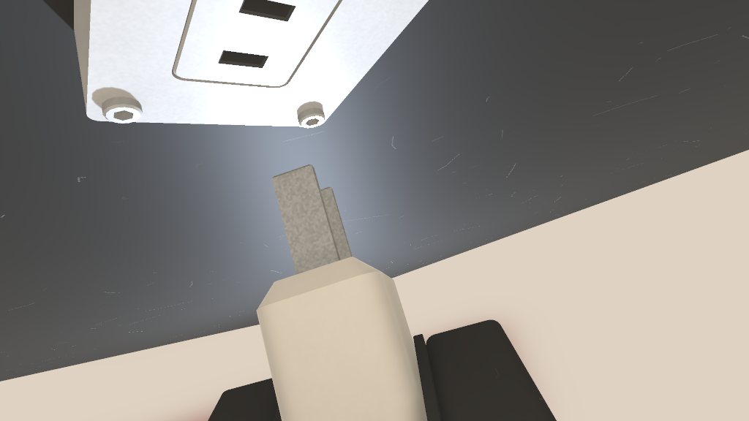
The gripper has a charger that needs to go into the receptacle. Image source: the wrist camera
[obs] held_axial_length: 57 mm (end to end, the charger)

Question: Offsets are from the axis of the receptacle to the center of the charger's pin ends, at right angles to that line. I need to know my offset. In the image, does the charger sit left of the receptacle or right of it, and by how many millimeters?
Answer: Right of it, 1.6 mm
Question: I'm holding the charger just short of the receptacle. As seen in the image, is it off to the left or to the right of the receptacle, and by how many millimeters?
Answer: To the right, 1.6 mm
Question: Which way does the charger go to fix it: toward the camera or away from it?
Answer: Toward the camera, 3.7 mm.
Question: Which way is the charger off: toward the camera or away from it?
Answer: Away from the camera, 3.7 mm.
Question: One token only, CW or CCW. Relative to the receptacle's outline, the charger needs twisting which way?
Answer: CW
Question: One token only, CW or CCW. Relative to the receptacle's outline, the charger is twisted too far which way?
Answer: CCW
